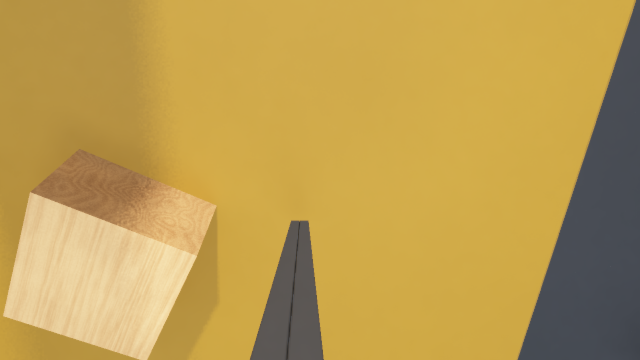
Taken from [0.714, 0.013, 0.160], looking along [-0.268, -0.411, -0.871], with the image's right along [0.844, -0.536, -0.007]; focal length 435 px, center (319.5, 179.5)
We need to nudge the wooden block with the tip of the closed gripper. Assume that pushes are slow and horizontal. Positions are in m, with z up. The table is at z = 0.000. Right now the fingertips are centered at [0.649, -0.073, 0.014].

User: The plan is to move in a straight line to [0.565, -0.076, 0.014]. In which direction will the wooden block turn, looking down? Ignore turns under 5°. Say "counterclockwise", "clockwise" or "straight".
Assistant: clockwise

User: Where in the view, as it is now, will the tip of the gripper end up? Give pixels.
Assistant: [155, 315]

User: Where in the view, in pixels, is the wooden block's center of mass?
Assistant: [113, 258]
